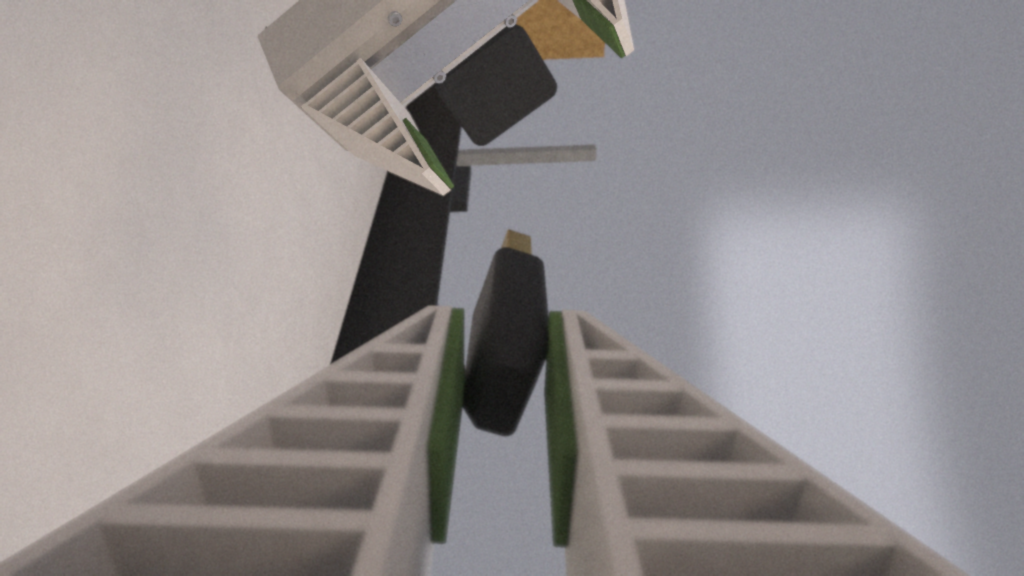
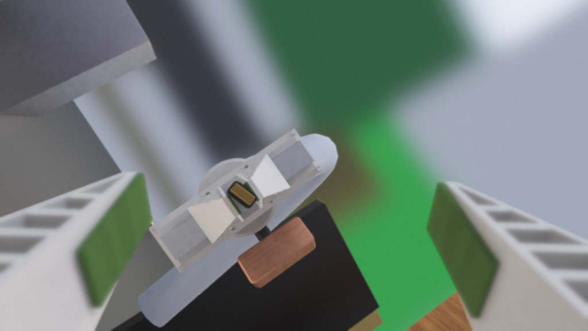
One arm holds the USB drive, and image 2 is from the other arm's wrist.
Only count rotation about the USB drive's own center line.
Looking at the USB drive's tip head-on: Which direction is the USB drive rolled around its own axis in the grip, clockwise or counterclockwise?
Counterclockwise
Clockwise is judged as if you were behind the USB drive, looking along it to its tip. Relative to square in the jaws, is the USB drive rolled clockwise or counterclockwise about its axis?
Clockwise
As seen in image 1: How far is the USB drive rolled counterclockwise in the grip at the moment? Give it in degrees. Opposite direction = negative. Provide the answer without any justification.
-17
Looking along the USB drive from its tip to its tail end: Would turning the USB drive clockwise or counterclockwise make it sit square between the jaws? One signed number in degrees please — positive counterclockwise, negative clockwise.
-17
